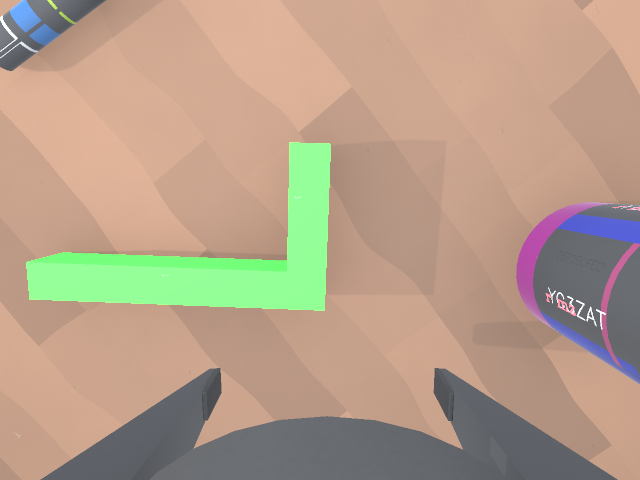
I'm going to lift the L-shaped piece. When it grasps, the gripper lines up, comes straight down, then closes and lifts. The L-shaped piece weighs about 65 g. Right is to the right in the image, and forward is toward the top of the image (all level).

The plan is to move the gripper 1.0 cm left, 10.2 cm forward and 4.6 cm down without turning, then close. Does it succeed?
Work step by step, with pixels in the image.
Open fingertips: [219, 124] and [394, 122]
Their height above the table: 0.3 cm
Way in: clear.
Between the pads: nothing. They close 0.6 cm to the side of it.
Answer: No

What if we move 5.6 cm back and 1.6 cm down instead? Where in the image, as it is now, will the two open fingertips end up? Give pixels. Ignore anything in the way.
[236, 476] and [417, 477]

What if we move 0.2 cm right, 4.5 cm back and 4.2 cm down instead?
[252, 418] and [409, 418]
